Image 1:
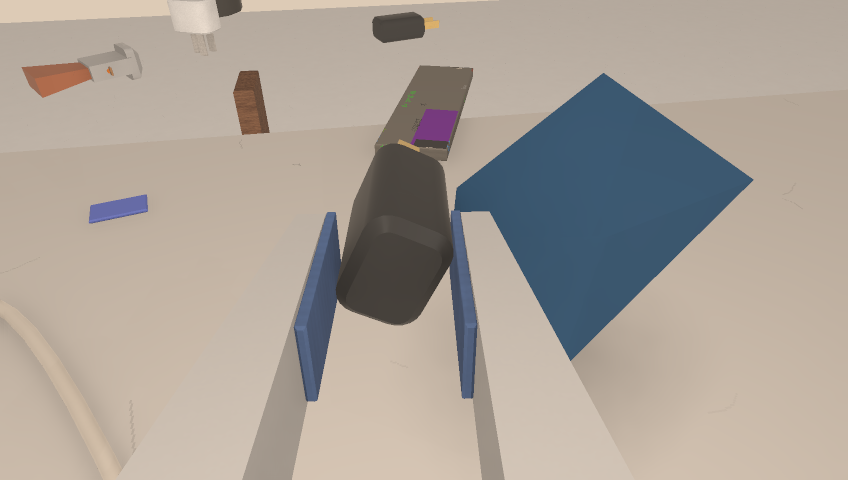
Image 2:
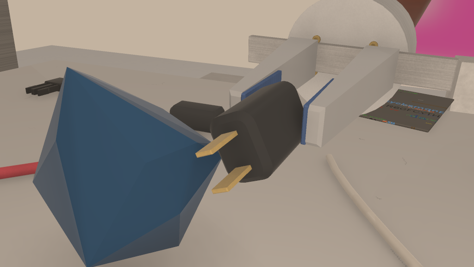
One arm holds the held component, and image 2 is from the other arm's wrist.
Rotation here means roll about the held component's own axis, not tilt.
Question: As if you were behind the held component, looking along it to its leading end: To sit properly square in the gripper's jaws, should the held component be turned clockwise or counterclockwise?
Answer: counterclockwise
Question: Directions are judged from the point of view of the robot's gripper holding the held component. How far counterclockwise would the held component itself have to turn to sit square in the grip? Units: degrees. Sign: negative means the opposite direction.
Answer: 26
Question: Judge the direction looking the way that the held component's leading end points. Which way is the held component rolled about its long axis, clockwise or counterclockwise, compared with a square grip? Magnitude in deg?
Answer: clockwise, 26°
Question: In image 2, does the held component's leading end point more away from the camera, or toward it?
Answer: toward
